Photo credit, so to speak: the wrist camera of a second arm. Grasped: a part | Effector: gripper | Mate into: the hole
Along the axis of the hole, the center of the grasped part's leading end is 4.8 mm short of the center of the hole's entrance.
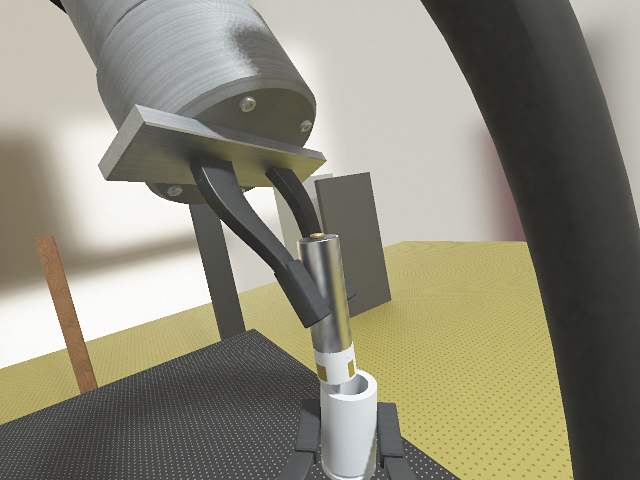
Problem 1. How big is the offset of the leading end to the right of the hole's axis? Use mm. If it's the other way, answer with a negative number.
-4.1

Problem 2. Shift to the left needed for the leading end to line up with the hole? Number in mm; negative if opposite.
-4.1

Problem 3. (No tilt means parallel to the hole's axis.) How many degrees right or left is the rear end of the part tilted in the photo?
7° left.

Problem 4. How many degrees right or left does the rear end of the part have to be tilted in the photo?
7° right.

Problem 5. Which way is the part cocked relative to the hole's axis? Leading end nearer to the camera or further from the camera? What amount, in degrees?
1 deg further

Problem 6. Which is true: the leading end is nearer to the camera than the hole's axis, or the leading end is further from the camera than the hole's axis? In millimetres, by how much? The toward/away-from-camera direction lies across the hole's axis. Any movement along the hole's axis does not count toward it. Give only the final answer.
2.1 mm nearer

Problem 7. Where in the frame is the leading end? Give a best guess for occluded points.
(337, 373)

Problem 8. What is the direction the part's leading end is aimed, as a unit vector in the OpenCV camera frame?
[0.14, 0.98, 0.14]

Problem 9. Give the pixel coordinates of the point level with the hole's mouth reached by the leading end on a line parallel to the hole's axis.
(337, 386)
